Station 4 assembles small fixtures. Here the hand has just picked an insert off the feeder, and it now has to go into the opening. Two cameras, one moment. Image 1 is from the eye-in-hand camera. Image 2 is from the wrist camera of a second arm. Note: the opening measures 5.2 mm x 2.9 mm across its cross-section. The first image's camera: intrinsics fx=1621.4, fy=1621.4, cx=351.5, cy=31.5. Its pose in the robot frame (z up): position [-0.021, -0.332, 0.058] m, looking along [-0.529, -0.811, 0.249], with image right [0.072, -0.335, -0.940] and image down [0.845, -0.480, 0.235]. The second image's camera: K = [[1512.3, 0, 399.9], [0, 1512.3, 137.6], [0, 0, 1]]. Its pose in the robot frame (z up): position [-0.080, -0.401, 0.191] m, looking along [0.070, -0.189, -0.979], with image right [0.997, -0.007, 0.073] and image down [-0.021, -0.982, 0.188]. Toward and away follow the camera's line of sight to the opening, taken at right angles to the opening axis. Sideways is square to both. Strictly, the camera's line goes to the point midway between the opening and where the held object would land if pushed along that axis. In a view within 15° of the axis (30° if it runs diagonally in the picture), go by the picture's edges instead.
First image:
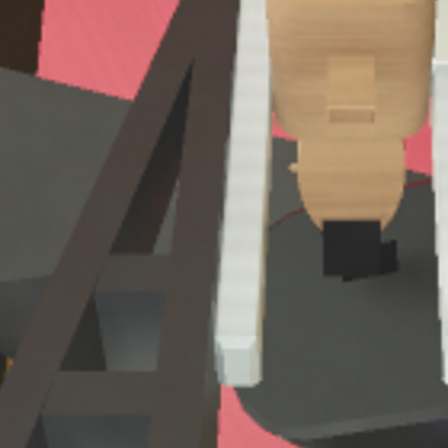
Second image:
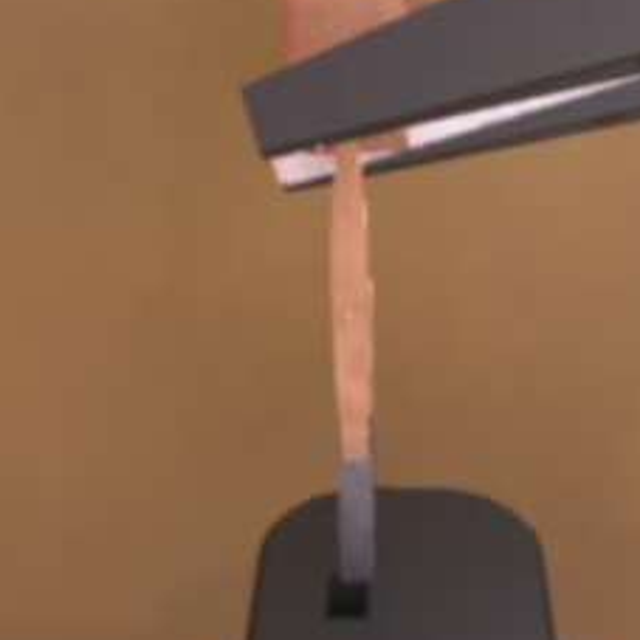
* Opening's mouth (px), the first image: (369, 261)
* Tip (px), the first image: (351, 264)
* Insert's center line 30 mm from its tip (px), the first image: (351, 81)
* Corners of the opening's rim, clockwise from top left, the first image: (342, 250), (397, 239), (397, 271), (342, 282)
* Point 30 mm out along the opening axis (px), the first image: (174, 117)
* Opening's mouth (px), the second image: (347, 594)
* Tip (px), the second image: (359, 578)
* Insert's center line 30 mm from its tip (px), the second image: (347, 140)
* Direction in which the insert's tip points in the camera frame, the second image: [0.03, 0.99, -0.15]
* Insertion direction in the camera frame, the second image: [0.00, 0.95, 0.32]
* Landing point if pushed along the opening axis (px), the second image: (359, 601)
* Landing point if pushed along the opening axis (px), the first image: (361, 272)
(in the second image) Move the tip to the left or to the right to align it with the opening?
Left
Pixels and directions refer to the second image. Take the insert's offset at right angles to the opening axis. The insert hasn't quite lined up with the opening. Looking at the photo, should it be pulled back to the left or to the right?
It should be pulled back to the left.
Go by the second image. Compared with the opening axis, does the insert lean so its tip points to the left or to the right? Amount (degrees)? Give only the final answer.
Right, 1.1 deg
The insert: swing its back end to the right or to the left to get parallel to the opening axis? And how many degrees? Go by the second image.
Right, 1.1 deg
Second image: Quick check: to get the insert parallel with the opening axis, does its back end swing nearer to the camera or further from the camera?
Nearer
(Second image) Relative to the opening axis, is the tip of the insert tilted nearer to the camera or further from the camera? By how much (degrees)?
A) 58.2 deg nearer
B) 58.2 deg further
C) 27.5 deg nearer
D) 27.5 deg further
C
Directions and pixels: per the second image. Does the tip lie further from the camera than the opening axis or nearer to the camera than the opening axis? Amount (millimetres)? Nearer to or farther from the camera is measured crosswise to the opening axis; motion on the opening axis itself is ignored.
Nearer, 0.8 mm
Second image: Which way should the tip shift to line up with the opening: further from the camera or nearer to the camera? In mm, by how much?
Further, 0.8 mm
